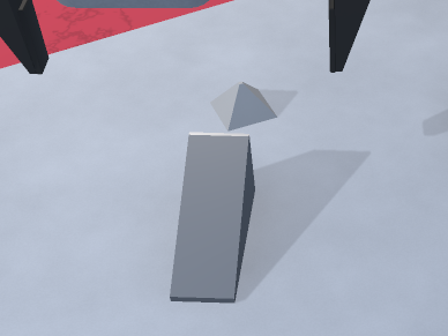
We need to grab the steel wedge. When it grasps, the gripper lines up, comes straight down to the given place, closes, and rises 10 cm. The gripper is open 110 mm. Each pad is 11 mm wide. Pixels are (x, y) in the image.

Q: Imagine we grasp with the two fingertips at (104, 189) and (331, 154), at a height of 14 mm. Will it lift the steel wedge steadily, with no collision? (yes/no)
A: yes
